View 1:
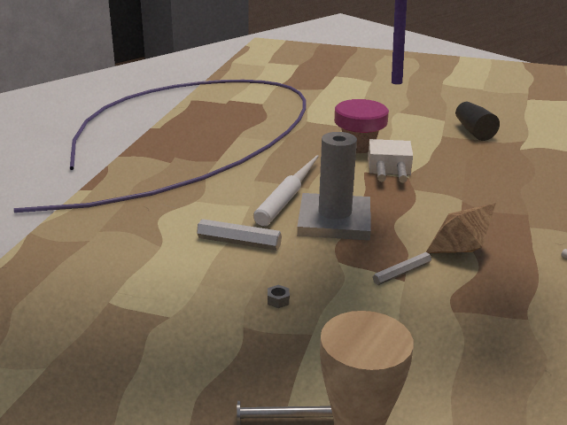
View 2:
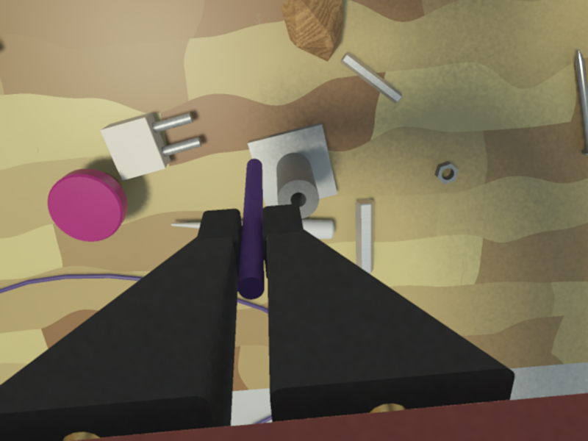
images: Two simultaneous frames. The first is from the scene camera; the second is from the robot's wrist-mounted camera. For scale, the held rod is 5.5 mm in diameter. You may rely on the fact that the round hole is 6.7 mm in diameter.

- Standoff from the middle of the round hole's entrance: 26.6 mm
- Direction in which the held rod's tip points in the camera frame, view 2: [-0.07, -0.44, 0.89]
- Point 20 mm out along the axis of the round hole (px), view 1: (341, 100)
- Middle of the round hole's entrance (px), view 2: (298, 199)
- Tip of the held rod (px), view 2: (254, 165)
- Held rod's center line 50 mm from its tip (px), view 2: (252, 234)
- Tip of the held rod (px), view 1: (396, 82)
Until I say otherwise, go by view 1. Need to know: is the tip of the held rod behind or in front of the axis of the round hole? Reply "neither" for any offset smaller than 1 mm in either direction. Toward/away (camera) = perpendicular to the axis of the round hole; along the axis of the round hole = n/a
Behind
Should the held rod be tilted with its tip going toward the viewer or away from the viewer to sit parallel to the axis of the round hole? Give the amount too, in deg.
Toward, 1°
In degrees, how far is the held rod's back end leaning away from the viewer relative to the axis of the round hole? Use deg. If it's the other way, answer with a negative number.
-1
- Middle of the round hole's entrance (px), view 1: (339, 138)
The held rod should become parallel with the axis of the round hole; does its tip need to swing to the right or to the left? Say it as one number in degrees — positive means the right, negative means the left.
-3
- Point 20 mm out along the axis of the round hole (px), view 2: (301, 219)
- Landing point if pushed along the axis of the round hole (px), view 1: (392, 132)
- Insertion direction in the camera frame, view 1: [-0.01, 0.87, 0.49]
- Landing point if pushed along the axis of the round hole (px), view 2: (256, 145)
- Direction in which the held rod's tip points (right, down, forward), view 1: [0.03, 0.87, 0.49]
